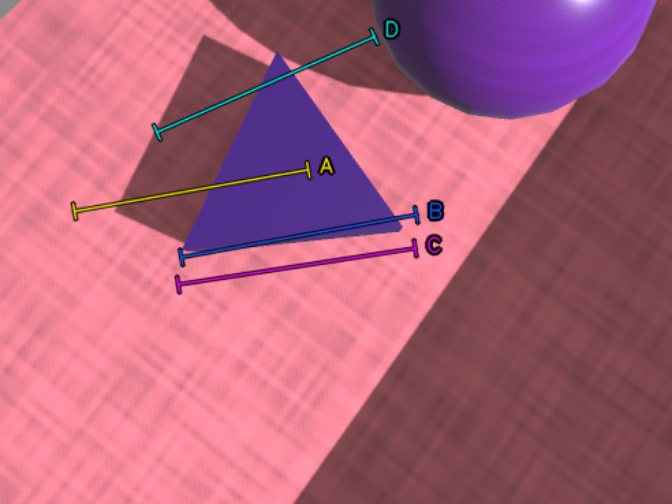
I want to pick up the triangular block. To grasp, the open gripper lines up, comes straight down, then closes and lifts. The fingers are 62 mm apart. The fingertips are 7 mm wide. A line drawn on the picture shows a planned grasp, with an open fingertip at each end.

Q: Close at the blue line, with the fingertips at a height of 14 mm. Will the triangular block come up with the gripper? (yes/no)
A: yes
